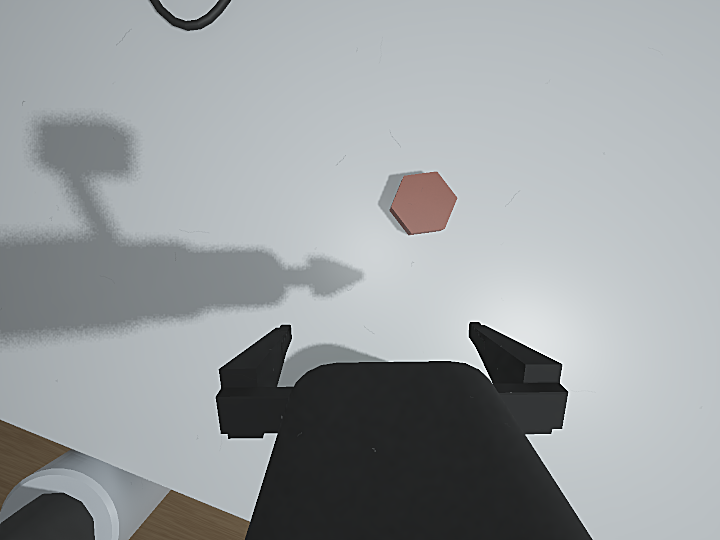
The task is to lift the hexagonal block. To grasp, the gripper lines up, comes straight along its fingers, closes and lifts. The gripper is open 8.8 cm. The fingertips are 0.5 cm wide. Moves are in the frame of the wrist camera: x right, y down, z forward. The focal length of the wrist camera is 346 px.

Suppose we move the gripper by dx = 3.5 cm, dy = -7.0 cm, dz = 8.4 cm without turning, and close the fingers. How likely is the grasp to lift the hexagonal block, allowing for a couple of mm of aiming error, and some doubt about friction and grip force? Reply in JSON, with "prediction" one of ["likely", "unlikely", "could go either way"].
{"prediction": "unlikely"}

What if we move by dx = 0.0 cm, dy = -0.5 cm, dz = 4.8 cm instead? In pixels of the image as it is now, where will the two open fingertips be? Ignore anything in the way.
(306, 310) and (444, 308)

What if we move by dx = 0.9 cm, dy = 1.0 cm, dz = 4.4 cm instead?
(320, 335) and (461, 333)

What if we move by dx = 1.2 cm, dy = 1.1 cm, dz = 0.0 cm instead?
(315, 353) and (492, 350)

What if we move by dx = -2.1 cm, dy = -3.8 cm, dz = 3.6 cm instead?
(269, 258) and (415, 256)

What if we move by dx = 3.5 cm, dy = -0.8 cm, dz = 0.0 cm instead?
(362, 316) and (538, 313)

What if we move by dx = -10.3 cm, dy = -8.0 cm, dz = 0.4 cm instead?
(91, 173) and (264, 171)

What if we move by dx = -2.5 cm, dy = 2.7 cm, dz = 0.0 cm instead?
(240, 387) and (417, 384)

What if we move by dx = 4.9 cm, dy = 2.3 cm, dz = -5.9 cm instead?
(406, 436) and (676, 432)
